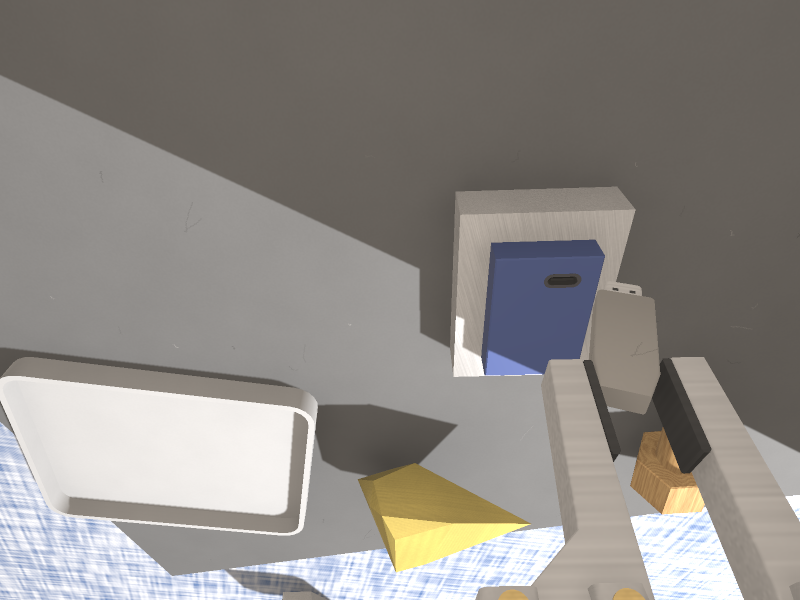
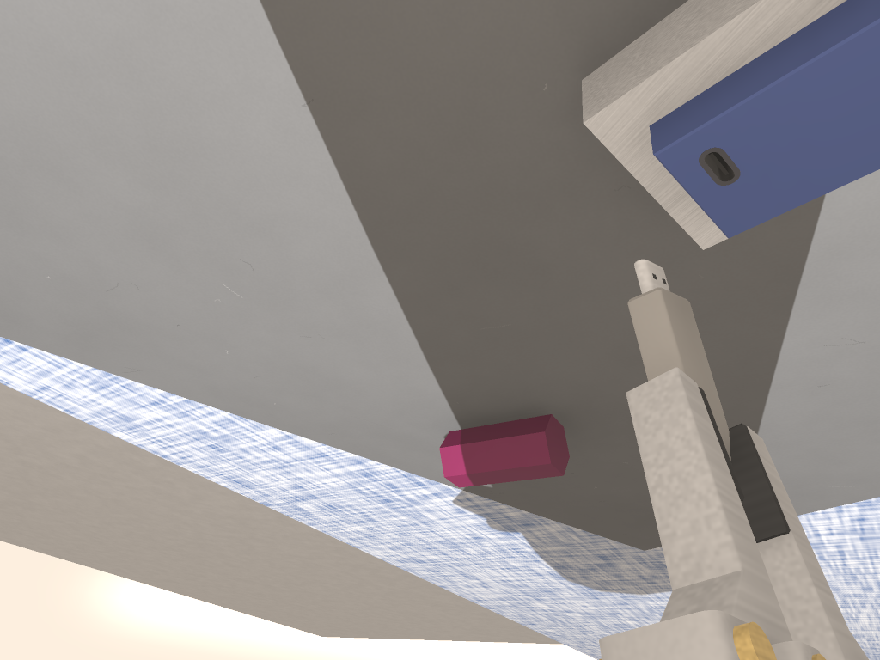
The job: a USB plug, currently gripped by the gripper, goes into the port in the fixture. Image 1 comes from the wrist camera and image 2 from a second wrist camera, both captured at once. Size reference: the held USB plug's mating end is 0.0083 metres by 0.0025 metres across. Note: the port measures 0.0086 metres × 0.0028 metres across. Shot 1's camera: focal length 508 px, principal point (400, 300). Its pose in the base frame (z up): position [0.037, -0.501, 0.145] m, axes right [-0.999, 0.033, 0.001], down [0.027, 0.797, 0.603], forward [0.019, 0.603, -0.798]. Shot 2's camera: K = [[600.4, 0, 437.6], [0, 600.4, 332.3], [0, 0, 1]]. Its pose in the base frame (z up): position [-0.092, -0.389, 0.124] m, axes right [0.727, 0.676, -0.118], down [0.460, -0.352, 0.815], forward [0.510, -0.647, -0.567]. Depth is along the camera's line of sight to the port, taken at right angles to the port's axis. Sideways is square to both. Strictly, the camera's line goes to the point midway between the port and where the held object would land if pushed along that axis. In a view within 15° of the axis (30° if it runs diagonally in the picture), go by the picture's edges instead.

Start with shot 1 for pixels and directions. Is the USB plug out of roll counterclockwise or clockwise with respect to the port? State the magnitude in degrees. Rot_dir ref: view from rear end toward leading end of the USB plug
1° clockwise
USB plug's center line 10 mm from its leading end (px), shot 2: (662, 315)
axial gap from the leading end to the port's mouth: 22.3 mm
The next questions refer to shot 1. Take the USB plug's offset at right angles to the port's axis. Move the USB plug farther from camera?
Yes
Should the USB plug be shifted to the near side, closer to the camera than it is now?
No
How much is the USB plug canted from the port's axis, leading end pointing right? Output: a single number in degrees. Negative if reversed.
16
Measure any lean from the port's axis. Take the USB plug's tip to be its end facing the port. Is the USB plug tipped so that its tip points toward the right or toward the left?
Its tip points toward the right.
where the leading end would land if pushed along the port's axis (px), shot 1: (593, 239)
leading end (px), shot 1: (622, 287)
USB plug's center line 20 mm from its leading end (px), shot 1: (622, 340)
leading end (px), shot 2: (648, 265)
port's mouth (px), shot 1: (562, 280)
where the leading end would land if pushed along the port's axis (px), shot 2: (639, 183)
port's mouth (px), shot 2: (719, 167)
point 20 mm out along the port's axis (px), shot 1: (582, 325)
